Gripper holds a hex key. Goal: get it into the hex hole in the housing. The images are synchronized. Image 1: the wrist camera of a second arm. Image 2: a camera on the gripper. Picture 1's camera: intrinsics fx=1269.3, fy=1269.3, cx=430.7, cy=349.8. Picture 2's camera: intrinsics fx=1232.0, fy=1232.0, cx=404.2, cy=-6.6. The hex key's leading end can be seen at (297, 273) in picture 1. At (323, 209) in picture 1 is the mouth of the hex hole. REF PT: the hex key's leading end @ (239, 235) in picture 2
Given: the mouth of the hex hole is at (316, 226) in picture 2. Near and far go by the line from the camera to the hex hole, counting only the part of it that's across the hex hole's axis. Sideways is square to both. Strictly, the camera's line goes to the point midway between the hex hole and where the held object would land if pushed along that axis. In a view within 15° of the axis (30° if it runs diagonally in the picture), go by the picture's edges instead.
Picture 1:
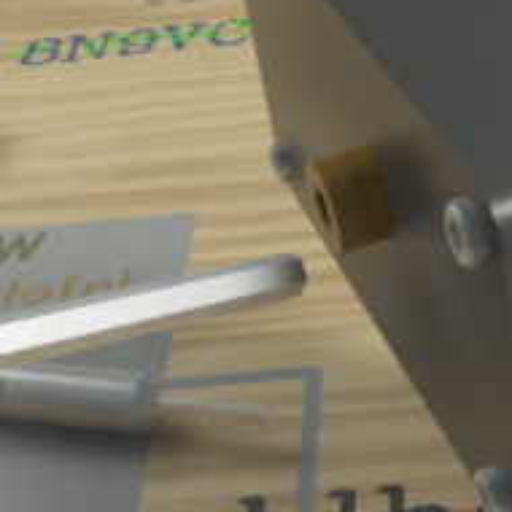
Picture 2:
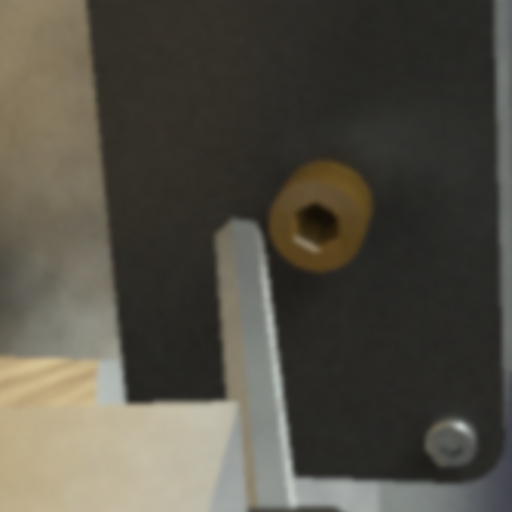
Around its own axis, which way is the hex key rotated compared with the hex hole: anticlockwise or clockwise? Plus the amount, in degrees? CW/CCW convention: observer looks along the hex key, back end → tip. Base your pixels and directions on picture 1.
Anticlockwise, 12.5 degrees

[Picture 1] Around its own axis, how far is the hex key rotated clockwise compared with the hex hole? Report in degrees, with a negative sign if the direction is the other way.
-12.5

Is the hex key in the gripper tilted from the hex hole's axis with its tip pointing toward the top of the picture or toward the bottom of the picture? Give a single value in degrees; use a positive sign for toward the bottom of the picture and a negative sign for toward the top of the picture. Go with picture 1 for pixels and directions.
5.1

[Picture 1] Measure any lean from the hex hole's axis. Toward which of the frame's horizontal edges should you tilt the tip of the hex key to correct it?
Toward the top edge

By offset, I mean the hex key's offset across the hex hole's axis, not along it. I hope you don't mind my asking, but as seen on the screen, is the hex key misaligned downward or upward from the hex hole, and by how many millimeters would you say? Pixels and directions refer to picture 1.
Downward, 5.0 mm

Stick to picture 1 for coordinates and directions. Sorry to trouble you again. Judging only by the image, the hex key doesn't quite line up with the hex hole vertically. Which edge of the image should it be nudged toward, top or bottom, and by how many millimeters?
Top, 5.0 mm

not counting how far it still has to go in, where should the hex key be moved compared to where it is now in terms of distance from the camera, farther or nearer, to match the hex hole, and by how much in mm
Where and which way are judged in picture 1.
nearer, 4.4 mm

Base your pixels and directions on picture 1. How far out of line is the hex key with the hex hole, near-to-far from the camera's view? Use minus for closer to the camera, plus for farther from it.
+4.4 mm

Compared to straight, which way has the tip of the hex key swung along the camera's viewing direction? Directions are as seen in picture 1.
Away from the camera

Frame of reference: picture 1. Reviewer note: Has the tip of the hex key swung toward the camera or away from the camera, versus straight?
The tip has swung 21.1° away from the camera.
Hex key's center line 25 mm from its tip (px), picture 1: (53, 330)
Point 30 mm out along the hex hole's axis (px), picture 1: (9, 311)
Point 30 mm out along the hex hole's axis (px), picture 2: (237, 392)
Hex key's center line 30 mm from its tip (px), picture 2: (263, 485)
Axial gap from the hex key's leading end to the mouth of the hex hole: 3.6 mm
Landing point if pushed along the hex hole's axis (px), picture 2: (248, 220)
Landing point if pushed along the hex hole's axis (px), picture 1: (331, 261)

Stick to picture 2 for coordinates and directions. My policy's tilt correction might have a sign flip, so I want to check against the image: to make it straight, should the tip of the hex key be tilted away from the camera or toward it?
The tip should be tilted away from the camera.
